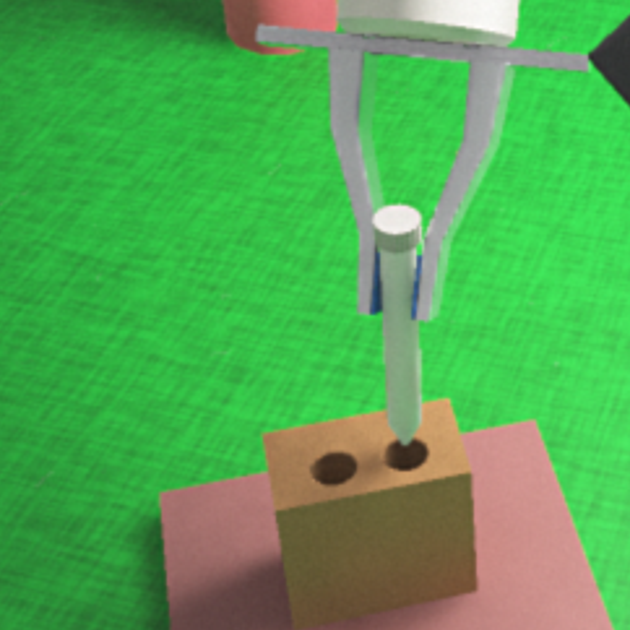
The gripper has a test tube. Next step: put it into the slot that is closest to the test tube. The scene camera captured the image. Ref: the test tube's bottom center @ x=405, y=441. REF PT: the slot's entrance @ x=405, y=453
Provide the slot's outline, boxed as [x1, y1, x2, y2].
[383, 437, 427, 470]
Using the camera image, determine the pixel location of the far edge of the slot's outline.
x=404, y=437
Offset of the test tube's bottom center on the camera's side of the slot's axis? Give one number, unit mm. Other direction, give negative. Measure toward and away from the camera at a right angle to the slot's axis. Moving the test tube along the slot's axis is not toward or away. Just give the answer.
-2
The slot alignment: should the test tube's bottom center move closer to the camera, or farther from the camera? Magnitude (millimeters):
Closer, 2 mm
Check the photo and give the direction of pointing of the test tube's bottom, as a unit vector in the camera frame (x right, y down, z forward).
[-0.02, 0.81, 0.59]
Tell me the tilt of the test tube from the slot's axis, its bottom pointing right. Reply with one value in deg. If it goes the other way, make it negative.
-2.0
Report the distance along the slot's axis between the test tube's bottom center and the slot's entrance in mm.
4 mm
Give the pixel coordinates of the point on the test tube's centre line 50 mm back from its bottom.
x=401, y=338
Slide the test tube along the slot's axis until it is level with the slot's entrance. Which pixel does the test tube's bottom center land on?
x=406, y=450
